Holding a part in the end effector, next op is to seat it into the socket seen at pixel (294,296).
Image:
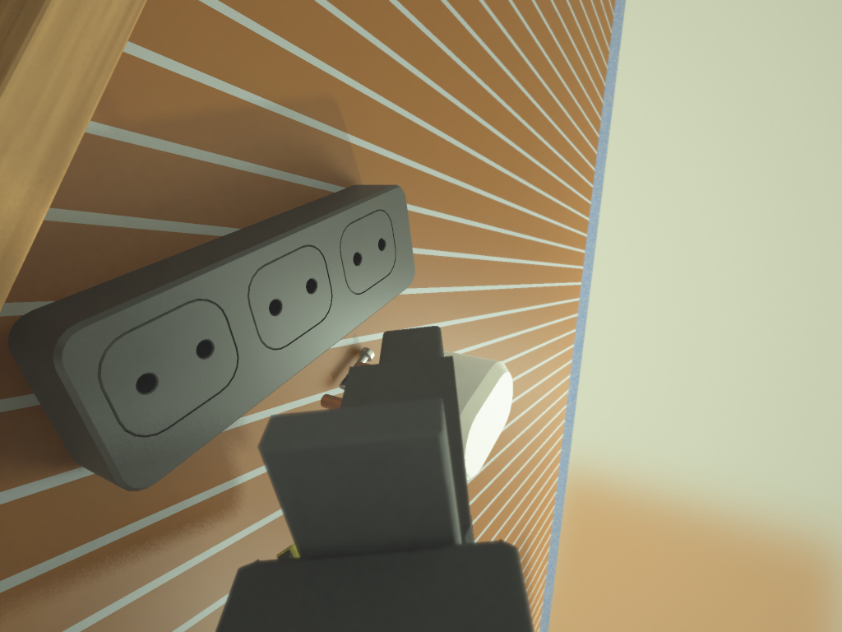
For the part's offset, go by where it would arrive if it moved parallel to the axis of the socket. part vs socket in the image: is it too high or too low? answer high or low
low
